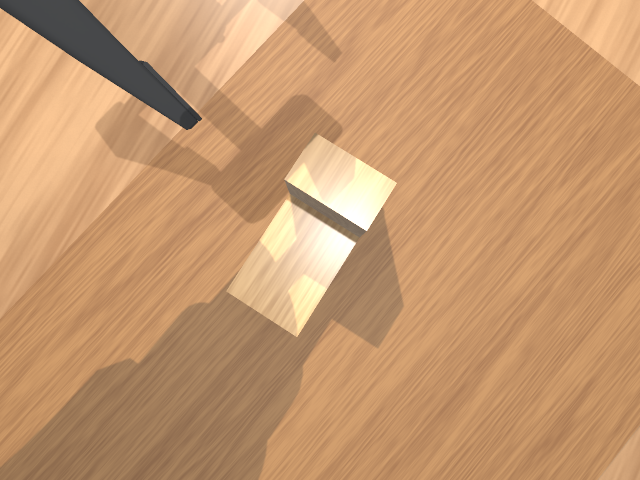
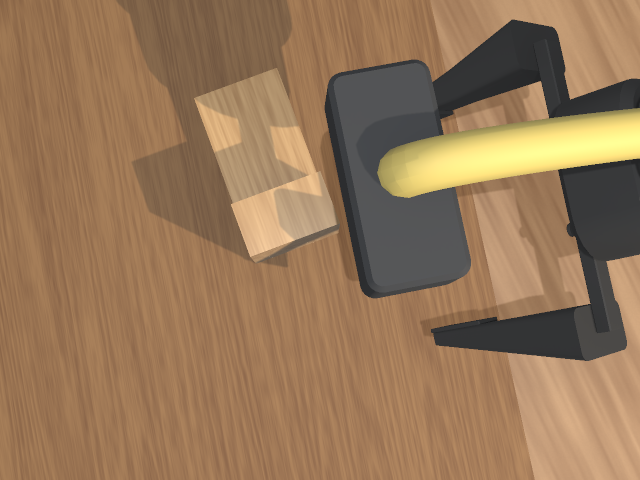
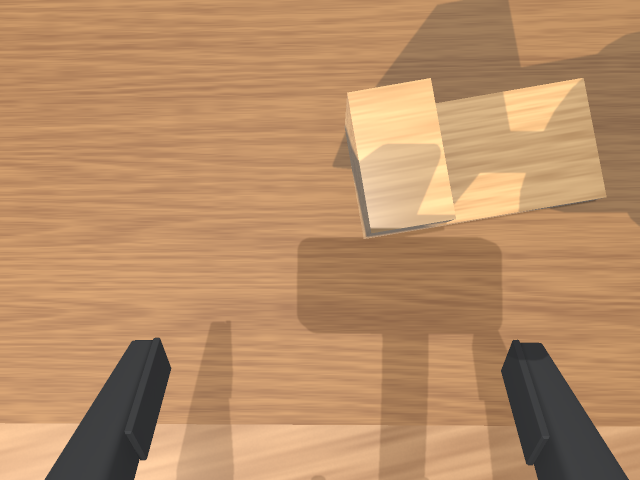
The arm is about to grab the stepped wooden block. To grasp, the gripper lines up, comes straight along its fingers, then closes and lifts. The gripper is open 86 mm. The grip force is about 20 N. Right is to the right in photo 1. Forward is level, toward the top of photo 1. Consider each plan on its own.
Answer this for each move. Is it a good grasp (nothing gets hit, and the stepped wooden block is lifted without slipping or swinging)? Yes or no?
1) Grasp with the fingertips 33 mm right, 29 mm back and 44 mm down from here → Yes
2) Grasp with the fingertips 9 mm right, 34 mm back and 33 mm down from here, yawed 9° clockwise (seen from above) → No
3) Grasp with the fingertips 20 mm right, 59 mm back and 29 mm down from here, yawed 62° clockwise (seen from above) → Yes
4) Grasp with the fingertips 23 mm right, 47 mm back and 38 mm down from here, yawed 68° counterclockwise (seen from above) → Yes
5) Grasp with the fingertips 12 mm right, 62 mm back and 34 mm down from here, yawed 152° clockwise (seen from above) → Yes
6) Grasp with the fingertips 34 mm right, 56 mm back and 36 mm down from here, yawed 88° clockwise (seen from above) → Yes
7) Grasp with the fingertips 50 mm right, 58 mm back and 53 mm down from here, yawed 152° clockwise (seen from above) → No
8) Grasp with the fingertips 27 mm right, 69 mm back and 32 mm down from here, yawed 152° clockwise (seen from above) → Yes
